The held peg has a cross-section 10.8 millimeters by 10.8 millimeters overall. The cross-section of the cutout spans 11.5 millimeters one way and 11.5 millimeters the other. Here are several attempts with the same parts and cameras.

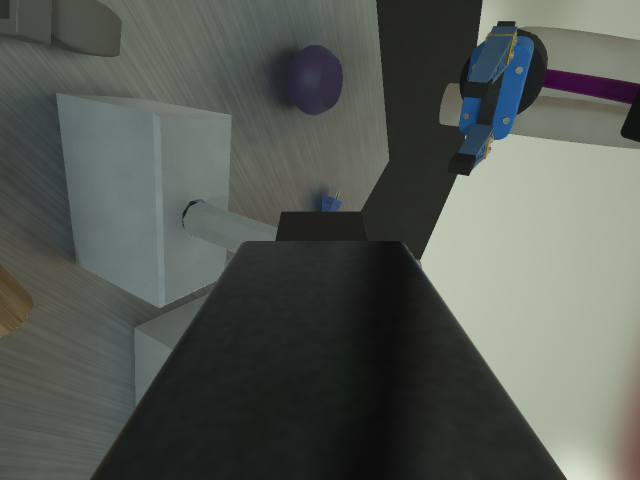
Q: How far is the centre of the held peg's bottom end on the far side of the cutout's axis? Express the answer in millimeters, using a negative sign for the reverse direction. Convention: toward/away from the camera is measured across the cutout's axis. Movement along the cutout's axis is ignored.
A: -4.6

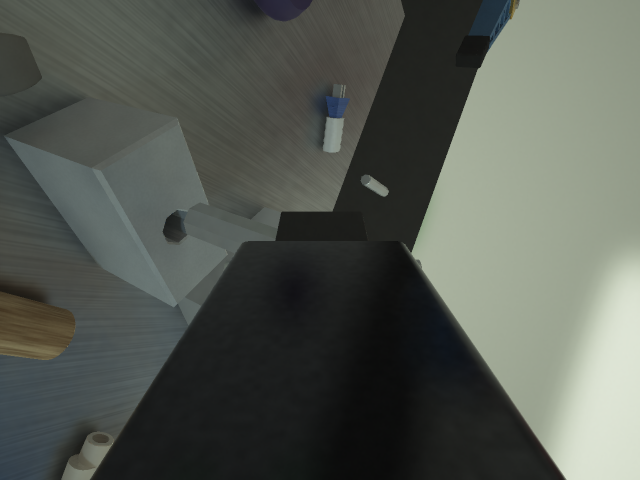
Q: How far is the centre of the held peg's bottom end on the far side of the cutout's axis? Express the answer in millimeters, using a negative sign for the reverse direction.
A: -6.3

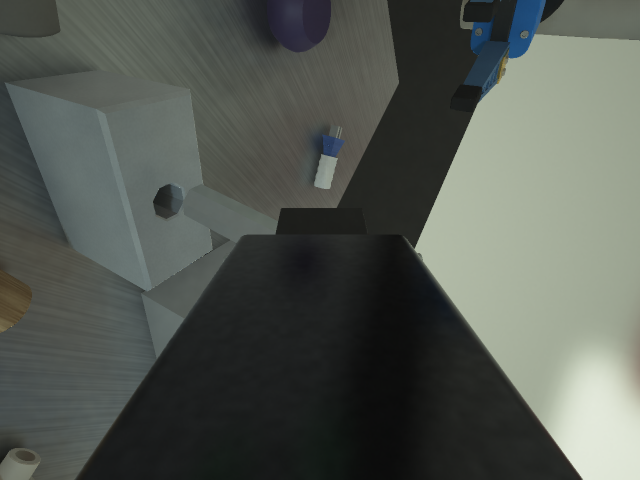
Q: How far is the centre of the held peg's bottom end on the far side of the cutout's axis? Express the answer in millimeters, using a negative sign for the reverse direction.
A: -2.4
